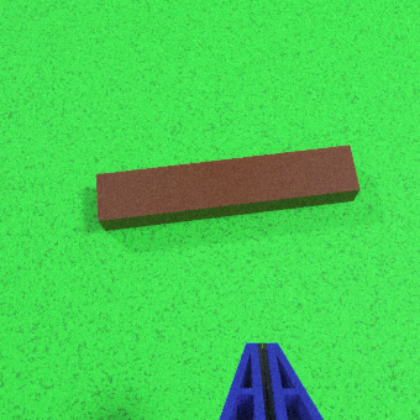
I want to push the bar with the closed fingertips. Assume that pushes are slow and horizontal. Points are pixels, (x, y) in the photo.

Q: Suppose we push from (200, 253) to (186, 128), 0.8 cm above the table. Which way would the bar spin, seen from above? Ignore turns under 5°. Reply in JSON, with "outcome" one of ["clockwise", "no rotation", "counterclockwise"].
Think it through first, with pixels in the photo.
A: In the photo, it goes mostly up.
The center of mass is at (227, 188).
The push's line passes left of the center of mass.
Pushing up, left of the center of mass, turns it clockwise.
Answer: {"outcome": "clockwise"}
